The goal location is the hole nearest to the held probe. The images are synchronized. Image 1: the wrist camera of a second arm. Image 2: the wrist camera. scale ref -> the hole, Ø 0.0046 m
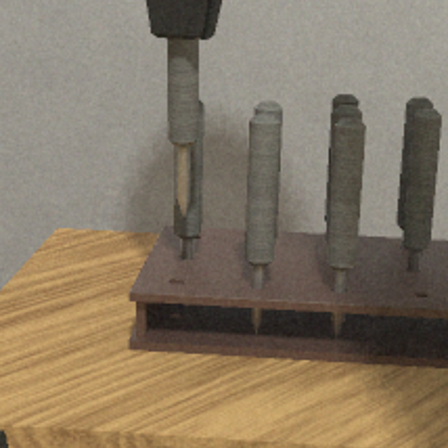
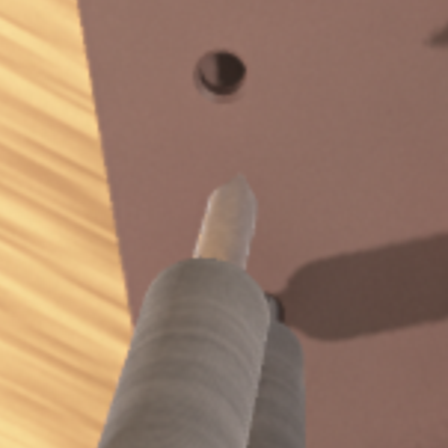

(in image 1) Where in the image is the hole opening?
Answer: (177, 281)

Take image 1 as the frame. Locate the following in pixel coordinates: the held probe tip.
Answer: (184, 216)

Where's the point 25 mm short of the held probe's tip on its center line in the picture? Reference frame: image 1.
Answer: (183, 142)

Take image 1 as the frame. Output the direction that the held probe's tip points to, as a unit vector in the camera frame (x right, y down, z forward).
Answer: [-0.02, 0.93, 0.37]

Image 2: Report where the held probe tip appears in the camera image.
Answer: (240, 177)

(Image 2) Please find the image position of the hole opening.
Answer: (223, 76)

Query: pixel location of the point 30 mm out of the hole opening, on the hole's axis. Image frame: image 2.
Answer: (213, 203)

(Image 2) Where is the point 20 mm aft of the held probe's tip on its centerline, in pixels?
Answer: (215, 278)

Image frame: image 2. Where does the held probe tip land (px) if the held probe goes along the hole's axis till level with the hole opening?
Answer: (245, 88)

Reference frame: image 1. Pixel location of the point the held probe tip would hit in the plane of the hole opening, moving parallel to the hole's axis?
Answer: (182, 279)

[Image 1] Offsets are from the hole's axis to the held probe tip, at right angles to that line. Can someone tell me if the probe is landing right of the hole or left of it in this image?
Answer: It's landing right of it.

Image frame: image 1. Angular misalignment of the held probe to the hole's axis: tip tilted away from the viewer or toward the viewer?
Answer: away

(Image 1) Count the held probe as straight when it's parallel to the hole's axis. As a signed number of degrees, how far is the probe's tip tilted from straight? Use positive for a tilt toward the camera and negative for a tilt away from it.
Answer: -4°

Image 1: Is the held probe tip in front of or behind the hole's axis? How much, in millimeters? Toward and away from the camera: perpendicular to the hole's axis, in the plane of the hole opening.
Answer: 2 mm behind

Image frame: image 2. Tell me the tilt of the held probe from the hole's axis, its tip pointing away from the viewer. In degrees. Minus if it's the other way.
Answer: 0
